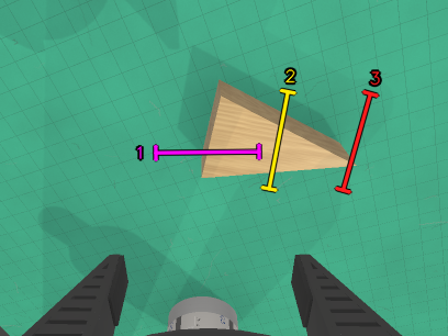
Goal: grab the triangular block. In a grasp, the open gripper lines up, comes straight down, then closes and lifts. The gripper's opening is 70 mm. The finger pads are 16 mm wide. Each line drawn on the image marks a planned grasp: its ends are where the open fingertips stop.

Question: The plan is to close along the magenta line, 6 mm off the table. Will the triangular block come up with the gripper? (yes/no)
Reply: no
